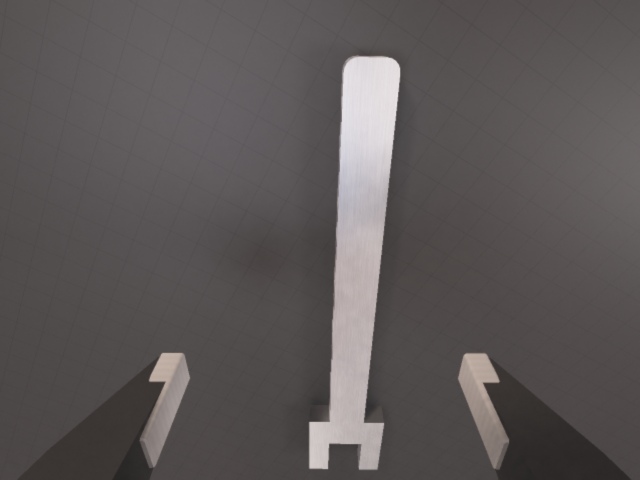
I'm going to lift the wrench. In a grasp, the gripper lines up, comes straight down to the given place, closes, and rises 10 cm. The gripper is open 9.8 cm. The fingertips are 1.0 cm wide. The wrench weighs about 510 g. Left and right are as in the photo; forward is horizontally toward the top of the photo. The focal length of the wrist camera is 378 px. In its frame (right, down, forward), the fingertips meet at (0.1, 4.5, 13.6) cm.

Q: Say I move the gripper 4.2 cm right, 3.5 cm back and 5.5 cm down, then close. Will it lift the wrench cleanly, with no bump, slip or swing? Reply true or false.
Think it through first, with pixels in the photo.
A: Open fingertips: (310, 335) and (495, 335)
Their height above the table: 0.5 cm
Way in: clear.
The fingers overlap it by 0.7 cm from their tips.
Width at the pads: 1.9 cm
Once gripped, the pads press on it head-on.
Weight: about 510 g
Center of mass: (351, 334), 0.2 cm horizontally from the middle of where it's gripped
The pads can hold that.
Answer: true

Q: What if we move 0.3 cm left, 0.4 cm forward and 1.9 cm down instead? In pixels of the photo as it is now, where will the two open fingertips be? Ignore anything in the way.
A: (192, 321) and (438, 322)

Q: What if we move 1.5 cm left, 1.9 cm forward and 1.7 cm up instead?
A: (110, 362) and (440, 363)
